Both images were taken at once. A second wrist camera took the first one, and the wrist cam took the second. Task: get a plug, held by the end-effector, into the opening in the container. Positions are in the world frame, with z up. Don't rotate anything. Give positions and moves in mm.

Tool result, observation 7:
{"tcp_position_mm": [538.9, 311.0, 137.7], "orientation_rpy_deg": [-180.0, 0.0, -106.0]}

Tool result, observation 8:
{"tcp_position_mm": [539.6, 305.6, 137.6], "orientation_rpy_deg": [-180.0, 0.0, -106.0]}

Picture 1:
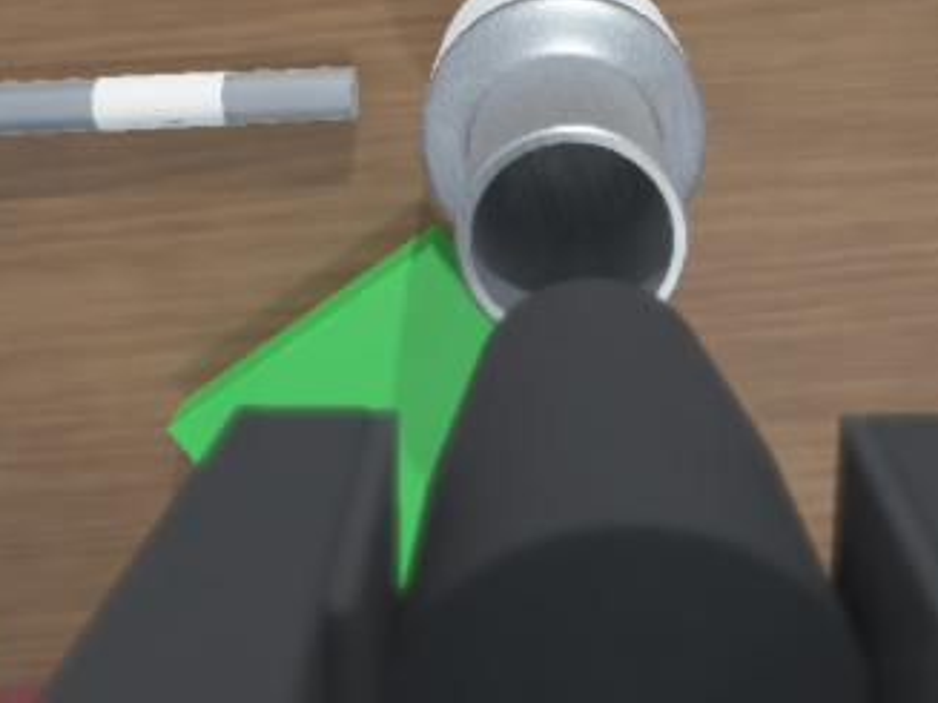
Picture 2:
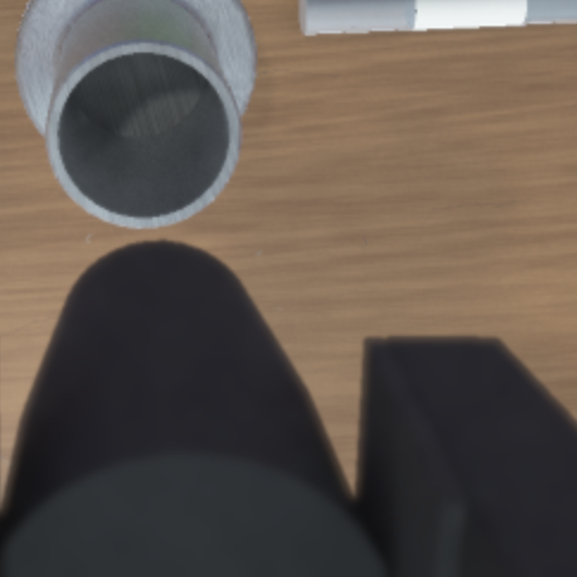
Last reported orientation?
[-180.0, 0.0, -106.0]
